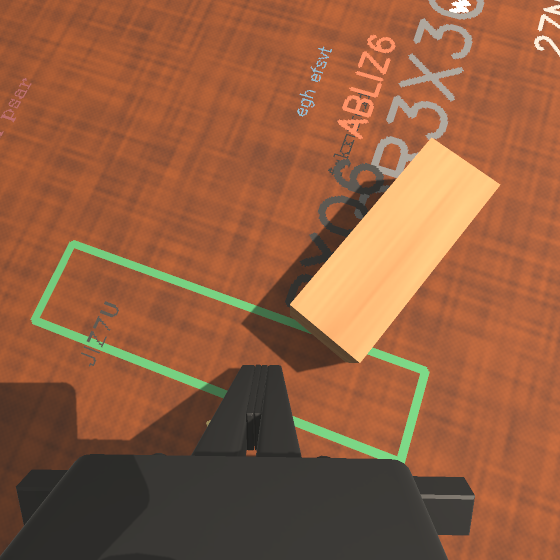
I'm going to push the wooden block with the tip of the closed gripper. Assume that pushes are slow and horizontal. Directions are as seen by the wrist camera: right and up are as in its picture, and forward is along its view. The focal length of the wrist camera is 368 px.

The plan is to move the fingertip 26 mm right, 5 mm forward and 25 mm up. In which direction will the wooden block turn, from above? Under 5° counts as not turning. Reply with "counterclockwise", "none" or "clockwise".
none

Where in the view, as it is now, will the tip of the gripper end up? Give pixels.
(333, 308)
